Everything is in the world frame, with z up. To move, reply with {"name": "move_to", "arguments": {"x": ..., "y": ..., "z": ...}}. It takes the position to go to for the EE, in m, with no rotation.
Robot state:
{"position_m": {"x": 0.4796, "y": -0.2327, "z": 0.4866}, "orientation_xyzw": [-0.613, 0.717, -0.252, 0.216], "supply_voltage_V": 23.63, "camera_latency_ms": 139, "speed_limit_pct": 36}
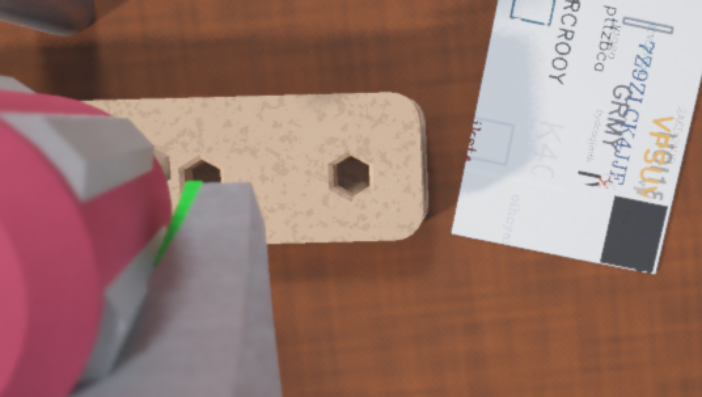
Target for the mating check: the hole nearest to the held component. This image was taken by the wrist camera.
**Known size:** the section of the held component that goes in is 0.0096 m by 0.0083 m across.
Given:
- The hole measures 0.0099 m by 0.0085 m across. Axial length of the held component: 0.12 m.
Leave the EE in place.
{"name": "move_to", "arguments": {"x": 0.4796, "y": -0.2327, "z": 0.4866}}
